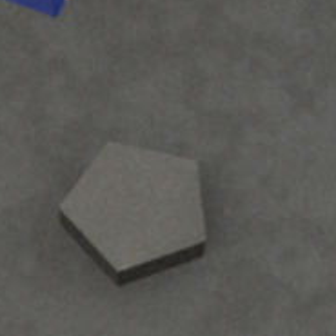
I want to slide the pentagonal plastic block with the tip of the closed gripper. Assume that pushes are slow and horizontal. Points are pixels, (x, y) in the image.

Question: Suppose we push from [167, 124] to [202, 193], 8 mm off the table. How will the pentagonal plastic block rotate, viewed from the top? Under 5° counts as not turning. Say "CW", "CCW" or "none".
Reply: CW
